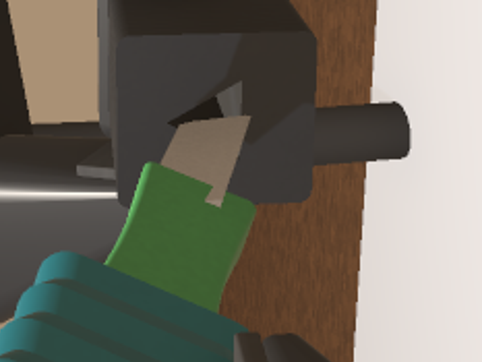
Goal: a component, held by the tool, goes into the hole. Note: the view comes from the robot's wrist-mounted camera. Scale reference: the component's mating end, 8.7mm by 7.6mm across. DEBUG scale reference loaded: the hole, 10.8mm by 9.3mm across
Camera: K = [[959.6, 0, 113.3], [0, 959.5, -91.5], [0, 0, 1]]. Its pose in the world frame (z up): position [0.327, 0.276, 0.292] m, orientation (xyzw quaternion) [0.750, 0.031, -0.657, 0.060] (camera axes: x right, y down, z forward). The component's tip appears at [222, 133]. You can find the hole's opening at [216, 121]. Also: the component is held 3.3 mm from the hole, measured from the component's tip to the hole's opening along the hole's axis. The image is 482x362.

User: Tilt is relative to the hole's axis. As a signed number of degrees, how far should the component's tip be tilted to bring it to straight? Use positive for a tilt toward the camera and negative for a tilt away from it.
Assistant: +8°

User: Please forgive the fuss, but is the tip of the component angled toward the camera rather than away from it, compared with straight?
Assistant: No

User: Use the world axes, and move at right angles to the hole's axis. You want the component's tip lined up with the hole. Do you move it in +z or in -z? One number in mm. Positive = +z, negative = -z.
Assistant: 0

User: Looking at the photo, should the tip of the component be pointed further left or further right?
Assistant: It should be pointed further left.

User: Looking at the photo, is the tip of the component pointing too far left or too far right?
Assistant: It's pointing too far right.

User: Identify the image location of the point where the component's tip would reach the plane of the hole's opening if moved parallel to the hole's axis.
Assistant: [218, 121]

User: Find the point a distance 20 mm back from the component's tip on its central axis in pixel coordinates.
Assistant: [190, 215]

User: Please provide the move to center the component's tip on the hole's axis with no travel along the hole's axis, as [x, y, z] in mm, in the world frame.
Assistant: [0.0, 0.0, 0.2]

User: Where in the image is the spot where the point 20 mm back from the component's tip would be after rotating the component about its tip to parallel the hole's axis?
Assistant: [254, 223]

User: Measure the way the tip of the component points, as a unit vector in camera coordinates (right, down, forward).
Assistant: [0.27, -0.19, 0.94]

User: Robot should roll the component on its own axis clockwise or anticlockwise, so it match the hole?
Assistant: anticlockwise

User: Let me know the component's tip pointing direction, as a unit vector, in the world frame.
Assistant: [-0.92, 0.06, -0.40]

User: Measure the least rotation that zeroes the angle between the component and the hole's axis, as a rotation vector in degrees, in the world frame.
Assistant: [2, 18, -2]

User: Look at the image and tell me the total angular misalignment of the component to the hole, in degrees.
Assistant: 19
